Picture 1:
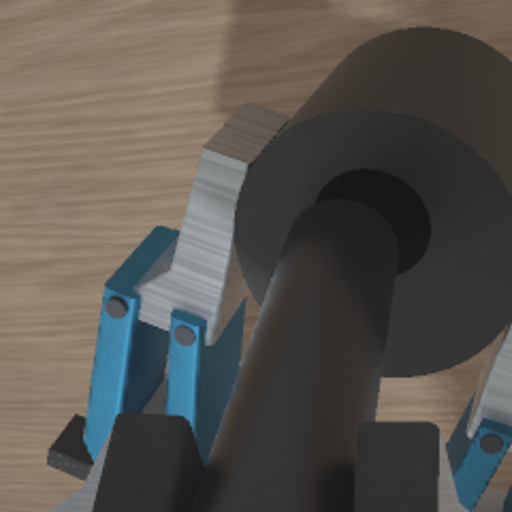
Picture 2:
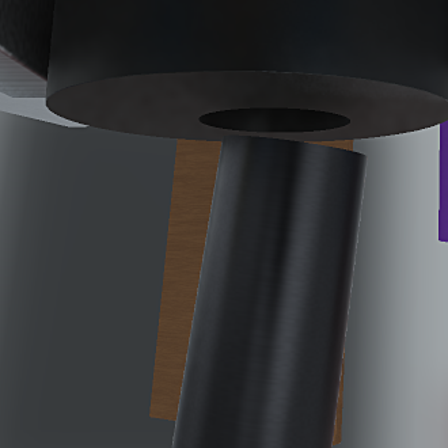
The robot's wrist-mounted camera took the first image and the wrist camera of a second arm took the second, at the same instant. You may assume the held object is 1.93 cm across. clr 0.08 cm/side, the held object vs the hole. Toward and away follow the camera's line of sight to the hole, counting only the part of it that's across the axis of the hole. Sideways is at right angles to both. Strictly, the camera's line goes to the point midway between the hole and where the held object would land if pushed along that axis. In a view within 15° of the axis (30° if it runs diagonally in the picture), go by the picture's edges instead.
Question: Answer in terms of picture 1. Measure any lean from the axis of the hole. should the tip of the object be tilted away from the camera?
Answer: no
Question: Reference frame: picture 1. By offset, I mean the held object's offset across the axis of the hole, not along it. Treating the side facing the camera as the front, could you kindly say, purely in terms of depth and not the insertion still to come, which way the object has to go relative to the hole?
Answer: Toward the front
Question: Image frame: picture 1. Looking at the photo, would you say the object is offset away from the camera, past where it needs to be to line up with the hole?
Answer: Yes
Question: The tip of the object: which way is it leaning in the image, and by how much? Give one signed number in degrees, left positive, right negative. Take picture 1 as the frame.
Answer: 7°
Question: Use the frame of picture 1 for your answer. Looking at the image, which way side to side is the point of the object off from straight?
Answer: Left
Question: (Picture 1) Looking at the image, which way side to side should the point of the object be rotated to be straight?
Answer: Right
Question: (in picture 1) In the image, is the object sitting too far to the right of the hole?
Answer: No
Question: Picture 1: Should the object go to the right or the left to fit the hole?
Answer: It should go to the right.
